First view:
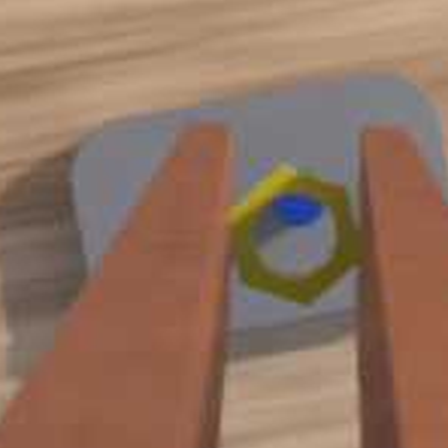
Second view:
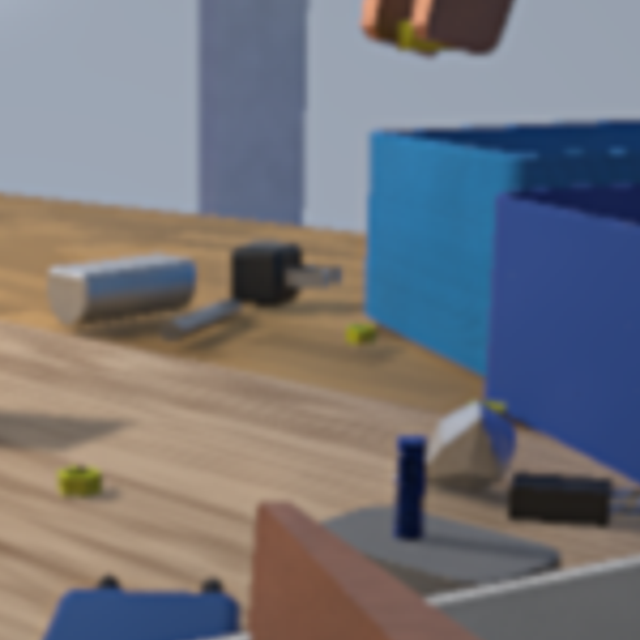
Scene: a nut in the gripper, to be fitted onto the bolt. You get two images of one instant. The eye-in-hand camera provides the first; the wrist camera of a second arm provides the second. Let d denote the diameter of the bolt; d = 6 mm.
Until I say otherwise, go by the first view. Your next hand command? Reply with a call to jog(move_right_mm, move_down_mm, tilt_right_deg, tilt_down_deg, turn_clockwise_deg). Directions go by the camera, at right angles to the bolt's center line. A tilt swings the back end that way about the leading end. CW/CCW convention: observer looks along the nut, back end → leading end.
jog(0.4, 0.4, 0, 0, 0)
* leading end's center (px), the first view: (294, 232)
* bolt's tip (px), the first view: (299, 201)
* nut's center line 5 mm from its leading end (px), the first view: (294, 236)
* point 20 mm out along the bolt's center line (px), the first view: (299, 209)
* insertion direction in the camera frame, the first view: [-0.02, -0.02, 1.00]
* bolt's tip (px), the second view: (412, 438)
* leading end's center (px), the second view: (430, 50)
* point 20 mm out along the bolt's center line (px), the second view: (417, 334)
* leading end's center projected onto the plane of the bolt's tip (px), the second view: (412, 439)
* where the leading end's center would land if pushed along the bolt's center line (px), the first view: (295, 197)
